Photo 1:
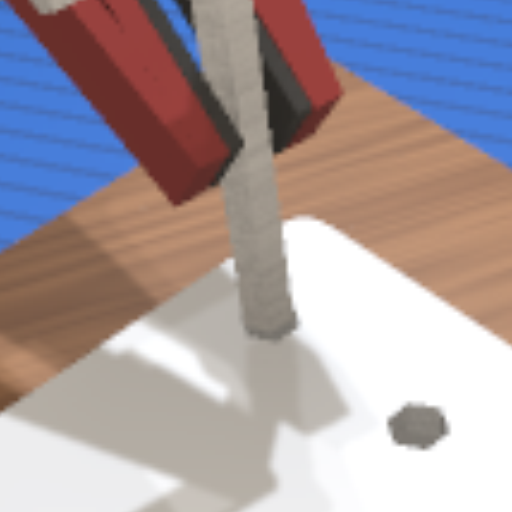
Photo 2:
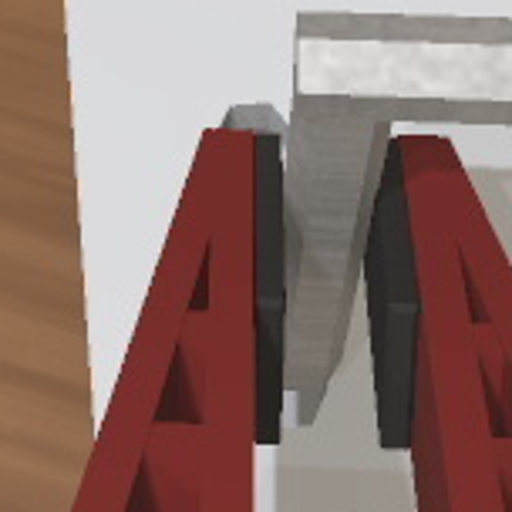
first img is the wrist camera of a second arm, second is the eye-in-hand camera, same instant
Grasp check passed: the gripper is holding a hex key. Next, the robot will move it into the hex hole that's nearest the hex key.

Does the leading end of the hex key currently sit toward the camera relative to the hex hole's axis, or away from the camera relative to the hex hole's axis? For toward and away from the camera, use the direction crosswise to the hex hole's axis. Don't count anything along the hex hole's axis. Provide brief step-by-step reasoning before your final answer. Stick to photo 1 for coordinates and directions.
Photo 1: bottom at (267, 314), hex hole at (270, 320)
Photo 2: bottom at (302, 359), hex hole at (285, 390)
Let g be the gap along the axis, d the offset away from photo 1's camera, and s the offset to the right in photo 1
s ≈ -0.3 mm
In photo 1 it looks 0.8 mm out along the axis: 0.72 g + 0.7 d = 0.8
In photo 2 it looks 3.1 mm out along the axis: 0.33 g - 0.85 d + 0.42 s = 3.1
Solving: g = 3.5 mm, d = -2.4 mm
Answer: toward
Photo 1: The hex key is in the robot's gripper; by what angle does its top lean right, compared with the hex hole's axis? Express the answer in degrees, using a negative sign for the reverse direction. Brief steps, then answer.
Bottom at (267, 314)
30 mm back along its center line: (241, 133)
If it were straight, that would be at (245, 130)
The difference has a component of 4.3 px left
At about 8.5 px/mm, that's 4.3 / 8.5 = 0.5 mm
Its top leans asin(0.5 / 30) = 1° that way, so its bottom points right
Answer: -1
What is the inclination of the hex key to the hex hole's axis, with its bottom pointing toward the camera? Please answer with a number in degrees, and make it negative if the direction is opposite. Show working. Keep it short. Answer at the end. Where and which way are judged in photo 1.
Bottom at (267, 314)
30 mm back along its center line: (241, 133)
If it were straight, that would be at (245, 130)
The difference has a component of 1.8 px toward the camera
At about 5.43 px/mm, that's 1.8 / 5.43 = 0.3 mm
Its top leans asin(0.3 / 30) = 1° that way, so its bottom points away from the camera
Answer: -1
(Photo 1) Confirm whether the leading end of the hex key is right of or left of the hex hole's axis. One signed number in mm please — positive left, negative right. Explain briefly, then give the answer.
Bottom at (267, 314), hex hole at (270, 320)
Gap along the axis ≈ 3.6 mm
Pushed straight in, it lands at (270, 333)
Its miss has a component of 1.9 px left
Scale that way ≈ 7.47 px/mm
Offset = 1.9 / 7.47 = 0.3 mm
Answer: 0.3
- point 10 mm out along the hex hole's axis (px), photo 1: (263, 265)
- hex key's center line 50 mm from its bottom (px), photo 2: (339, 130)
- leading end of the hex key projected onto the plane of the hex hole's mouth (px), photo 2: (300, 371)
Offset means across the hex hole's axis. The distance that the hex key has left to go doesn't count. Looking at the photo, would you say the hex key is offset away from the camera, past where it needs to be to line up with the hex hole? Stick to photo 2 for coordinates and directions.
Yes
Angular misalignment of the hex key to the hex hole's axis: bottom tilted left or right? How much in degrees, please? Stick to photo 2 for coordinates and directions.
left, 1 degree
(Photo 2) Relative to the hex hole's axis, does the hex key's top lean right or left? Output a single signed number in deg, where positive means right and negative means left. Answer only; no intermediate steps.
1
